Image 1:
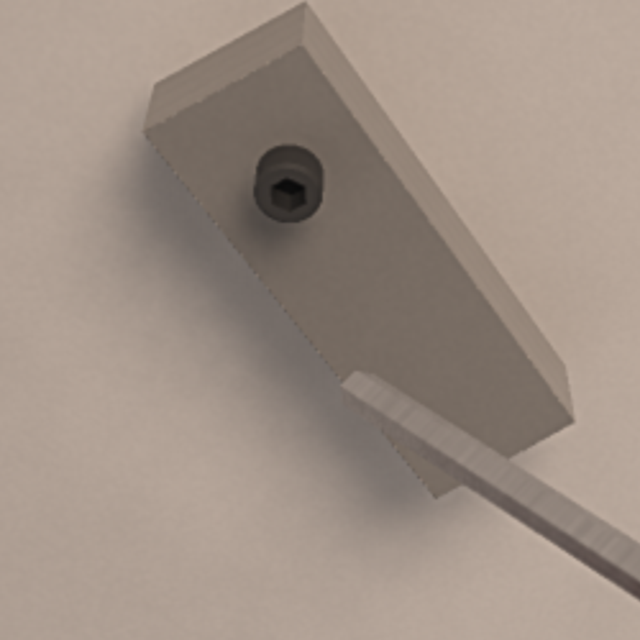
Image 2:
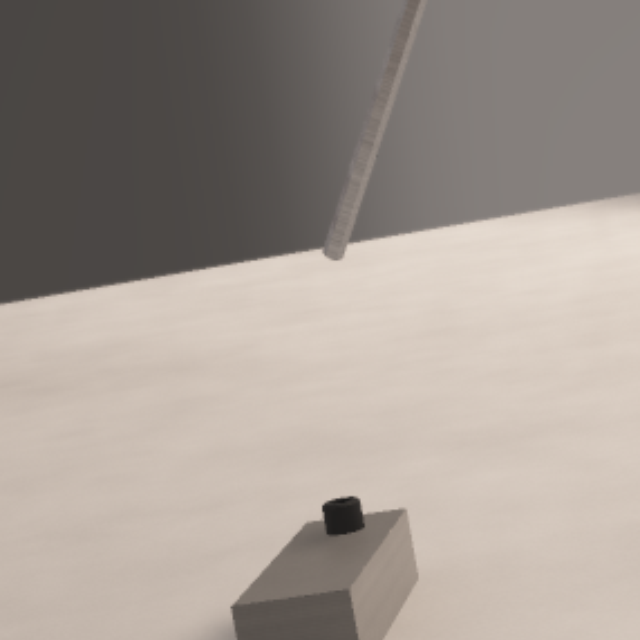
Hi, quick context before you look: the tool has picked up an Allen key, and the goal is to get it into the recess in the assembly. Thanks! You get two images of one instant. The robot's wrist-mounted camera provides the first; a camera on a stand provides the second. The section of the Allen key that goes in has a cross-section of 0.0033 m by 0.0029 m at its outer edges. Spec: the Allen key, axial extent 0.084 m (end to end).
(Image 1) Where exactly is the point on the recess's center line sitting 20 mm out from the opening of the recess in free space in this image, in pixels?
(280, 288)
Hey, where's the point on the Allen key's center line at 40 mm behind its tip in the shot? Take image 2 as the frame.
(404, 32)
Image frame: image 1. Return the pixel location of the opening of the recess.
(288, 195)
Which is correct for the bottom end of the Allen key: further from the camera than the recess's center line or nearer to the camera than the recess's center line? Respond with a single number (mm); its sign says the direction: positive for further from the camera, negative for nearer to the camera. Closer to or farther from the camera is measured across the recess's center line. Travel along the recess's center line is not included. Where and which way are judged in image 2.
-3.5
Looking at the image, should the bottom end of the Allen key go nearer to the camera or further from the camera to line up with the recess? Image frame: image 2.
further
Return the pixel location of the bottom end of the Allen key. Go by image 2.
(332, 256)
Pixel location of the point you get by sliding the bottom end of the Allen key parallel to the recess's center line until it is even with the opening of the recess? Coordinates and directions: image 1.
(358, 181)
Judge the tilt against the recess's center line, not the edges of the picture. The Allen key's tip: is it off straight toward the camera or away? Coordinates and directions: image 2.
Away, by 24°.
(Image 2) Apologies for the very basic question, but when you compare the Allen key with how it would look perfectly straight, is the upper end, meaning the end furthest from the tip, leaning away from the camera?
No
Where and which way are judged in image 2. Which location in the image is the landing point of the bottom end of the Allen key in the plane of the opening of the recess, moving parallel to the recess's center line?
(375, 498)
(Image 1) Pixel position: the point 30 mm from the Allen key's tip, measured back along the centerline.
(603, 548)
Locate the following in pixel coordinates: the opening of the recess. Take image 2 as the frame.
(340, 501)
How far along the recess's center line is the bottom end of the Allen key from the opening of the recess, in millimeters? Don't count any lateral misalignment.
40.7 mm
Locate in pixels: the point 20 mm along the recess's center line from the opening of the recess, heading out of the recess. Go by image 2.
(319, 384)
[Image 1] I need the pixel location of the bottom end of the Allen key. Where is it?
(356, 388)
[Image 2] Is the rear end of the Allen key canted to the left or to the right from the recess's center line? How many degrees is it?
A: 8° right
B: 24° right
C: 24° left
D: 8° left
B
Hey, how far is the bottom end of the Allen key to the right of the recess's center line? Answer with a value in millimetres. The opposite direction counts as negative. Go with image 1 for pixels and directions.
6.2
